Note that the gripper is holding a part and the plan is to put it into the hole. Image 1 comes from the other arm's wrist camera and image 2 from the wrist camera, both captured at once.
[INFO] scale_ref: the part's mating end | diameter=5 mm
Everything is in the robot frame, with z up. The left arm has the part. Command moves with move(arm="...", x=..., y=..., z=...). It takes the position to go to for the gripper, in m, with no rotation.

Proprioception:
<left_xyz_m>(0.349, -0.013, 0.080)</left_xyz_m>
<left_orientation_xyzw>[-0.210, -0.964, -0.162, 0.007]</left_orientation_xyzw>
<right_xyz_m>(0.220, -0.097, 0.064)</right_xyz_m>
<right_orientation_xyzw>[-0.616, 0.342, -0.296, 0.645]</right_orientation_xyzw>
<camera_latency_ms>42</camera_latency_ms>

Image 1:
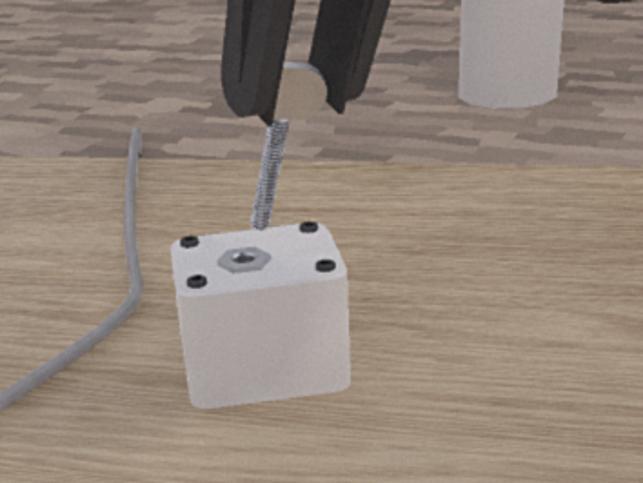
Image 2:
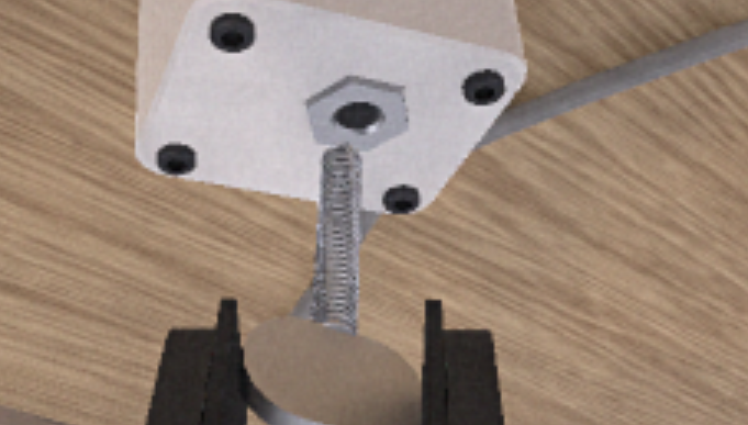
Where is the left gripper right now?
(0.349, -0.013, 0.080)

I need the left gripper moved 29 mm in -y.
move(arm="left", x=0.349, y=-0.042, z=0.080)
